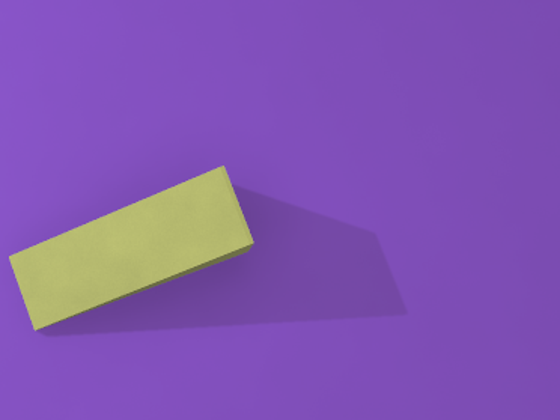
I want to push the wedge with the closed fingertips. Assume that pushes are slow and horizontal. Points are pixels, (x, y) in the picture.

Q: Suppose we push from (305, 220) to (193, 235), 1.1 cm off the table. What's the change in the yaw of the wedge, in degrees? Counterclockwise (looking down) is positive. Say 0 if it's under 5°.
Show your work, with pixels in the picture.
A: In the picture, it goes mostly left.
The center of mass is at (157, 240).
The push's line passes through the center of mass.
Pushing left, through the center of mass, slides it with almost no turn.
Answer: 0
